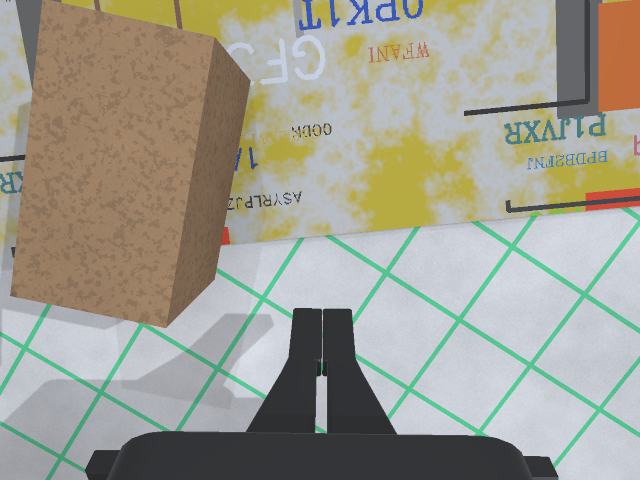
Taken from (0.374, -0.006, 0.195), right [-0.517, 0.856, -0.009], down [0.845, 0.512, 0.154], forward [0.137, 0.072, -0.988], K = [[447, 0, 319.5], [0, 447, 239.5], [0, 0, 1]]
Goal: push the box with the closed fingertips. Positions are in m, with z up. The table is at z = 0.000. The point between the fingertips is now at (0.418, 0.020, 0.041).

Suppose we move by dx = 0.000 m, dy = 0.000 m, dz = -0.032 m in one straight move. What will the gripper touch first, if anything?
Nothing

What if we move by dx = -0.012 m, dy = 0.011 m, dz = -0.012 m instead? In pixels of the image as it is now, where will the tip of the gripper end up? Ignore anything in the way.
(362, 294)

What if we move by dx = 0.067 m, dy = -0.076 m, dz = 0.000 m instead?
(50, 363)
